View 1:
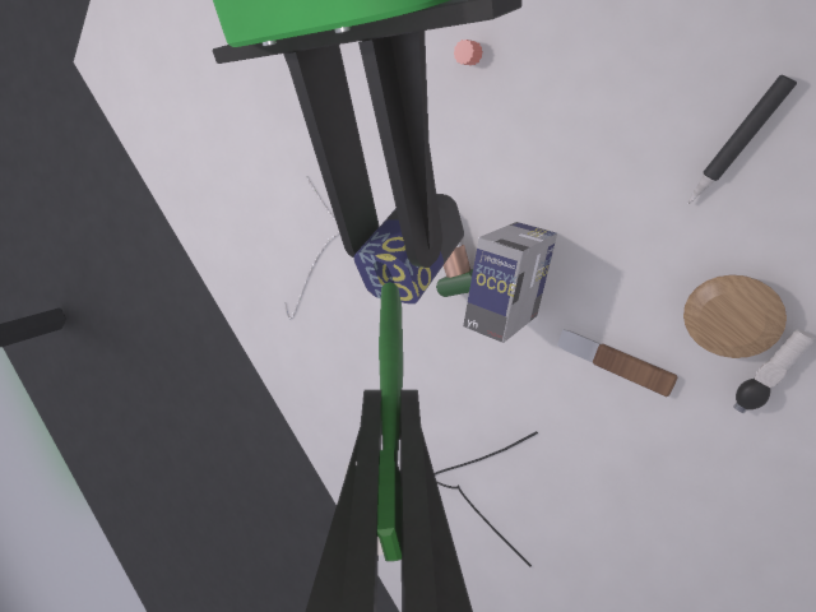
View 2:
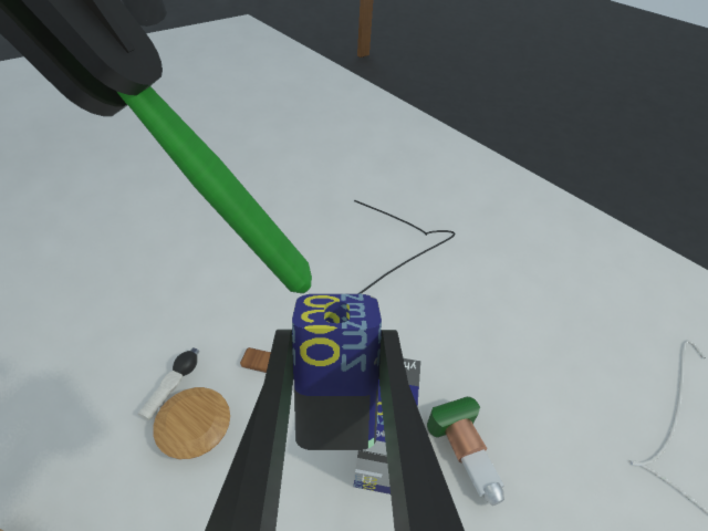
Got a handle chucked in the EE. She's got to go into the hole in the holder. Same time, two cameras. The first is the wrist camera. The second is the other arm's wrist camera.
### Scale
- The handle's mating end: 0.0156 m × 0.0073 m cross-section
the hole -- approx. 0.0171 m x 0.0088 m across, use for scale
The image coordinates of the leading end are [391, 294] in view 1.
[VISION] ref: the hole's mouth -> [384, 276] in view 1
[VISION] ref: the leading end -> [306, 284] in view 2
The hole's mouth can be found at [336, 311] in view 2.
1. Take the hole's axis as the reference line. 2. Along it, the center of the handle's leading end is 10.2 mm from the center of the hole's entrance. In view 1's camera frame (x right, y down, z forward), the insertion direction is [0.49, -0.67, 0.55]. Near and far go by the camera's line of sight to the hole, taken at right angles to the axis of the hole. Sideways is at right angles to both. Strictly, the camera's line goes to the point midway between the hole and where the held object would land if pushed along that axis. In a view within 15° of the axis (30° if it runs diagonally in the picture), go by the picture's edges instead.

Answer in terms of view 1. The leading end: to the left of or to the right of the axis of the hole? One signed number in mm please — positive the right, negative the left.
7
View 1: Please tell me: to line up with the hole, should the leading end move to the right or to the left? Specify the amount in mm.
7 mm left
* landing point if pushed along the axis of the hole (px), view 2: [306, 311]
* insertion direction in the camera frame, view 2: [-0.02, 0.94, 0.33]
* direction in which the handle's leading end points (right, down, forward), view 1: [-0.01, -0.48, 0.87]
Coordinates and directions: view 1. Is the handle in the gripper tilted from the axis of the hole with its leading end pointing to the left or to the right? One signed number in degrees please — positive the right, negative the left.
-16
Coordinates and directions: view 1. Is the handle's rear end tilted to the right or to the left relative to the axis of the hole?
right
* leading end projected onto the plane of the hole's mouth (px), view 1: [403, 279]
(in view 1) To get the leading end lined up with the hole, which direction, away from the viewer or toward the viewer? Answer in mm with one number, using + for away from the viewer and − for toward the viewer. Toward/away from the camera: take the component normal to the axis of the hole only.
7
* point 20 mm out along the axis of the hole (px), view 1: [360, 306]
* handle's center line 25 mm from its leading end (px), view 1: [391, 325]
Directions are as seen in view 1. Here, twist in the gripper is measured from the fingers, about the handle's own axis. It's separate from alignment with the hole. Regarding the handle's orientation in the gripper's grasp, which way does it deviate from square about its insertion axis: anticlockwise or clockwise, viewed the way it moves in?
Anticlockwise
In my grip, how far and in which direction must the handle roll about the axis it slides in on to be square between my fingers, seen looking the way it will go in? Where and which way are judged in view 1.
10° clockwise
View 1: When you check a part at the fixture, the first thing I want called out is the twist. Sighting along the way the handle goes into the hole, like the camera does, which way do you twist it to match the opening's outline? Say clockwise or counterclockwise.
counterclockwise
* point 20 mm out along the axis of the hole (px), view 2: [337, 256]
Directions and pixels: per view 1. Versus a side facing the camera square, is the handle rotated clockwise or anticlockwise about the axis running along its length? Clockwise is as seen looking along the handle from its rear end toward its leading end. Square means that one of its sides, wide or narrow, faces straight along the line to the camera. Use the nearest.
anticlockwise
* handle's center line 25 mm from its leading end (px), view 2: [258, 230]
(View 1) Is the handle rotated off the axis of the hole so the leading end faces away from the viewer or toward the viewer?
away
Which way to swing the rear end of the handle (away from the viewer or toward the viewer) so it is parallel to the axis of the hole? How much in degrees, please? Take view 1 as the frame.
34° away
